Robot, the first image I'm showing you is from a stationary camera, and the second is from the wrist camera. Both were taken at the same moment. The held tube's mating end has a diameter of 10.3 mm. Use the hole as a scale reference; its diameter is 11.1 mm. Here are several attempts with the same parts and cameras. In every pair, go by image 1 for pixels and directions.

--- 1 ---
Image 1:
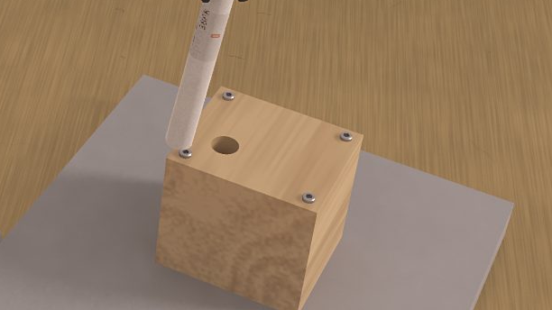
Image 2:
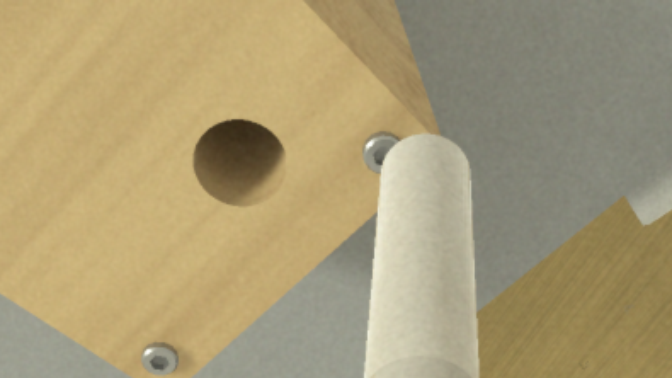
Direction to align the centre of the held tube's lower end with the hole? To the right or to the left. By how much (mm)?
Right, 17.8 mm
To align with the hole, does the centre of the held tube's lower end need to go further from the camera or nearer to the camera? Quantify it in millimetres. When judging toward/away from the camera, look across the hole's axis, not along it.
Further, 11.6 mm
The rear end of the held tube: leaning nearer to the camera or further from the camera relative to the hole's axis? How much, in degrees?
Further, 5.0°
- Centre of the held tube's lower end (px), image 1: (178, 142)
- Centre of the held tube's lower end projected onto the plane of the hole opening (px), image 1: (176, 158)
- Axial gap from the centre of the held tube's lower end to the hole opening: 7.5 mm

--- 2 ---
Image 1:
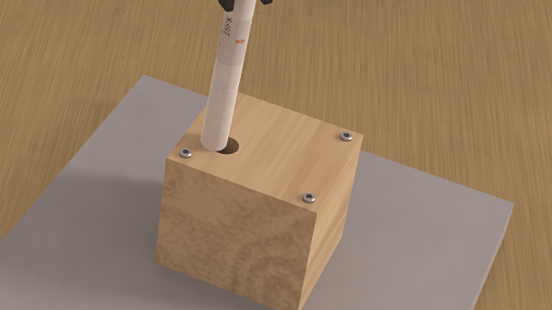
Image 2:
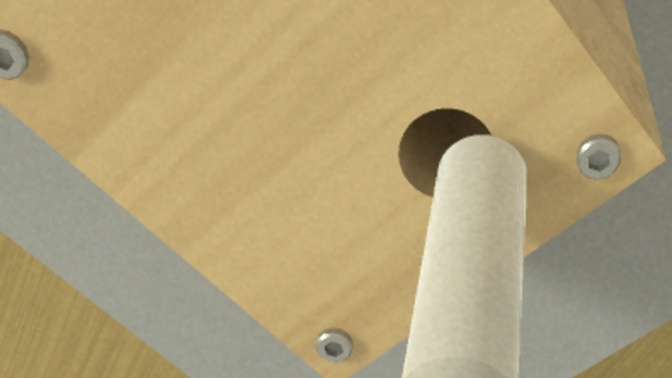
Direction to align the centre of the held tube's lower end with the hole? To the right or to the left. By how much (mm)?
Right, 4.6 mm
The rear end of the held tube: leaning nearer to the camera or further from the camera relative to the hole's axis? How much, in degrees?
Further, 1.7°
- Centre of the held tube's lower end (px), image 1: (213, 143)
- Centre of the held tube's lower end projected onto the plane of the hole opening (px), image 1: (213, 144)
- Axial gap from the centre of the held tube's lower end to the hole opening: 0.4 mm

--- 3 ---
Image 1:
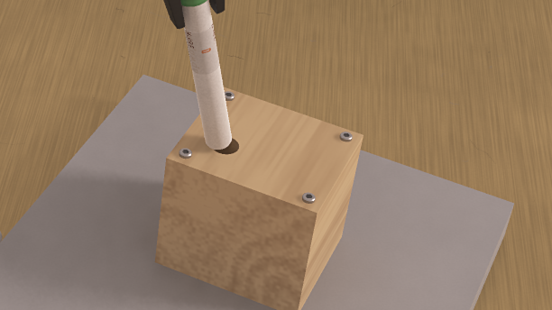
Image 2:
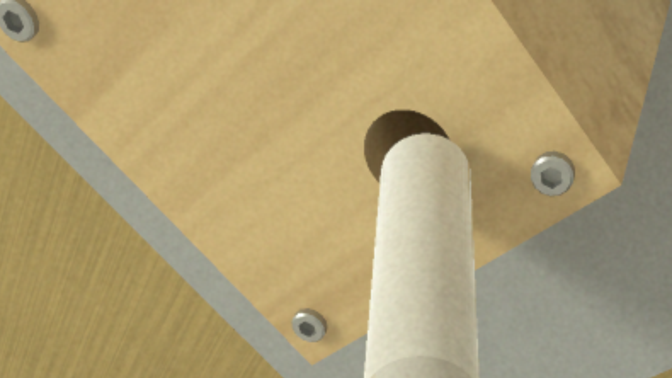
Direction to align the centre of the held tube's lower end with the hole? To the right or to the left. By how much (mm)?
Right, 2.5 mm
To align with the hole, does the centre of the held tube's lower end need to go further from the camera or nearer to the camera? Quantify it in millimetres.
Further, 1.0 mm
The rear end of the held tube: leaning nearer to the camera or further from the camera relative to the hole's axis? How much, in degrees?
Nearer, 8.1°
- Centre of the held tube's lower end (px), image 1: (218, 141)
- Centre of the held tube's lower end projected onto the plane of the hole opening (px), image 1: (218, 145)
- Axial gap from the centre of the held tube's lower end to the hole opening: 2.4 mm
